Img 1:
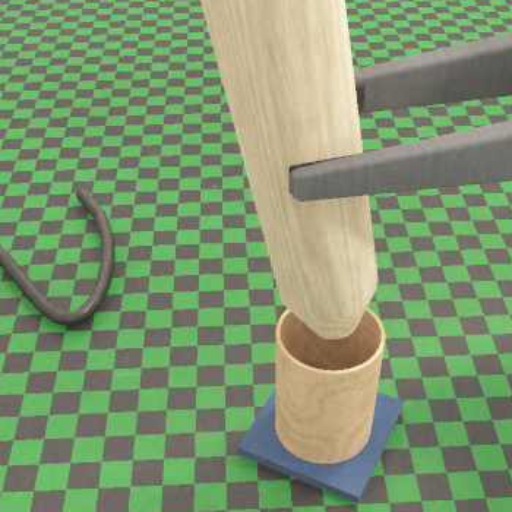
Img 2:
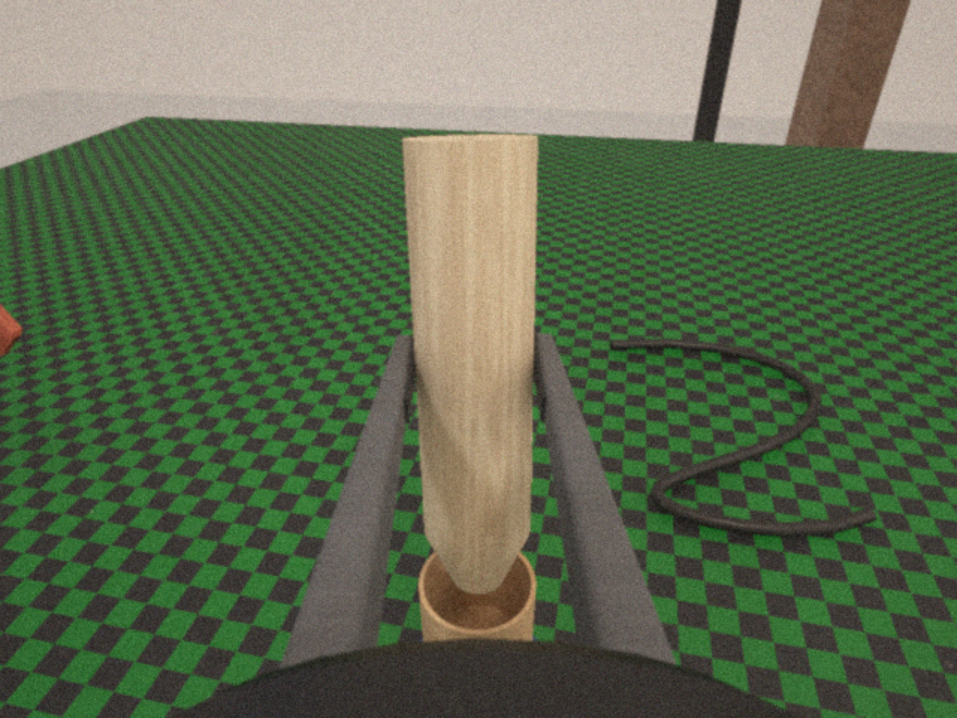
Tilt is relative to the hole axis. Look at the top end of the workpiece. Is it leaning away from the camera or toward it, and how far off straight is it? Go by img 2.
Away from the camera, 11.5 degrees
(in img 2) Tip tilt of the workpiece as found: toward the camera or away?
As found, the tip is tilted 11.5° toward the camera.
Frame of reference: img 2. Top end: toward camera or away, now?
away
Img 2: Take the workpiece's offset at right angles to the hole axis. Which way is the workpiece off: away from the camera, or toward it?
toward
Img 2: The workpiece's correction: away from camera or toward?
Away from the camera.
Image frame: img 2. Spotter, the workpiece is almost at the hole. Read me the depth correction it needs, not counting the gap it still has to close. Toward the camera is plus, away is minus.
-1.5 mm
